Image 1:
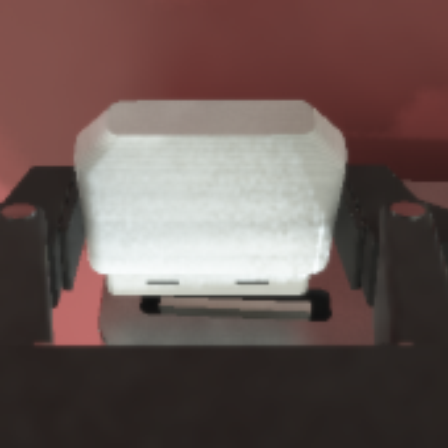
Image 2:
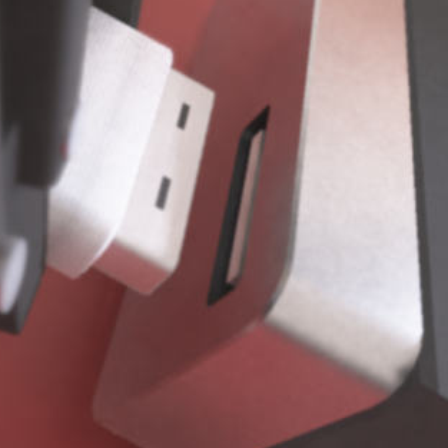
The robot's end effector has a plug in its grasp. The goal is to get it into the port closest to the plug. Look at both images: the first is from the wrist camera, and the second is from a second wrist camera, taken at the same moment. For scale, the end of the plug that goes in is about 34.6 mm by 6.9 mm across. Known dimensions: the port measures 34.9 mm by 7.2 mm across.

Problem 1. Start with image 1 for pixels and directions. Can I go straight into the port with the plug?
Not yet. Turn the plug 3° clockwise, as seen from its back end. Move the plug 5.2 mm right and 1.8 mm away from the camera. Then slide it straight in.
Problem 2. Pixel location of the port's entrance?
x=235, y=301
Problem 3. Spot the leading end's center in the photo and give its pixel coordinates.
x=207, y=279
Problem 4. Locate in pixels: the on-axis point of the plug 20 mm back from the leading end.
x=208, y=203
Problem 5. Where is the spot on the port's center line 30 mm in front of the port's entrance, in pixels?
x=242, y=190
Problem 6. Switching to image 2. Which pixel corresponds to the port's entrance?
x=240, y=196
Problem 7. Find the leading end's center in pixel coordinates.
x=183, y=183
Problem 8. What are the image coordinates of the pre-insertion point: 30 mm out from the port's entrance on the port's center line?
x=43, y=85
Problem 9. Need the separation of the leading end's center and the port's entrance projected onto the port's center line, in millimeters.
8.7
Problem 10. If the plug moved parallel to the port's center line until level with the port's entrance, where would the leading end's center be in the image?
x=244, y=217
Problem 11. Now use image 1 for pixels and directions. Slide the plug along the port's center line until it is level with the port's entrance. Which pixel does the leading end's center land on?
x=206, y=308
